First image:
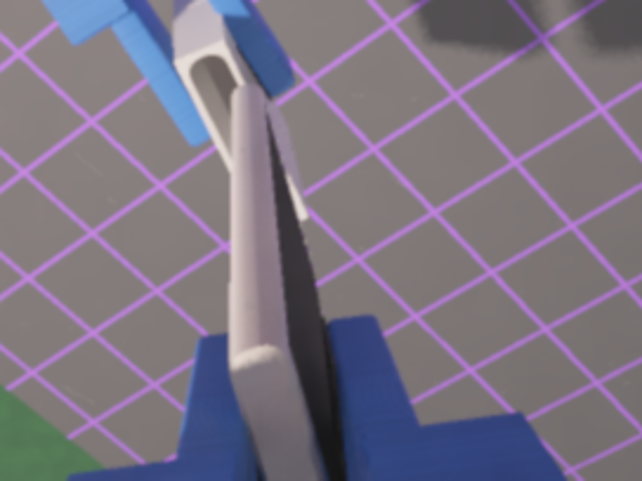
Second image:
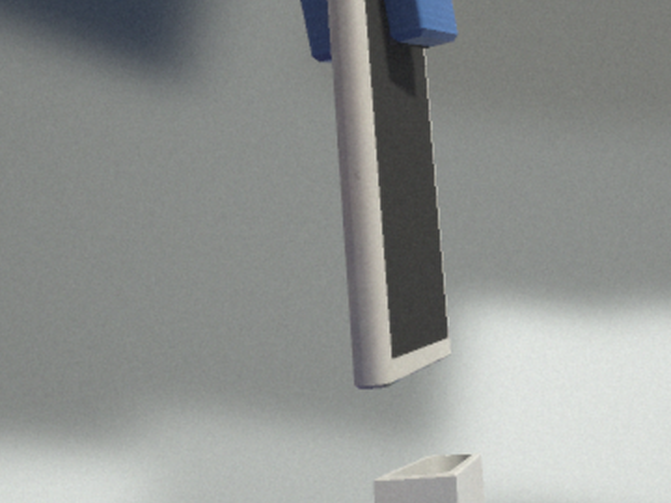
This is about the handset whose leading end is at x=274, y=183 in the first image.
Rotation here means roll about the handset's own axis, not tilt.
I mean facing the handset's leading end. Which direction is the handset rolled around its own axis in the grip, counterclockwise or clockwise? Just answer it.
clockwise
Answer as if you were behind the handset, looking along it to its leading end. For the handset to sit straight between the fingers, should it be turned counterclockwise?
no
